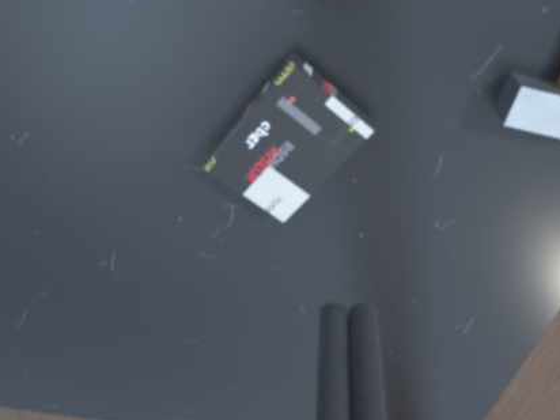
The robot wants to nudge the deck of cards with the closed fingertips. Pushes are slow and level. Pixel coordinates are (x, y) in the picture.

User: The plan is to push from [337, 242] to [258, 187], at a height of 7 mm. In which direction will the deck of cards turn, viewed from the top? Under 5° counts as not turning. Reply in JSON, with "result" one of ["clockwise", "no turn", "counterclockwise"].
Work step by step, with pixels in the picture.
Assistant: In the picture, it goes mostly left.
The center of mass is at [287, 144].
The push's line passes below the center of mass.
Pushing left, below the center of mass, turns it clockwise.
Answer: {"result": "clockwise"}
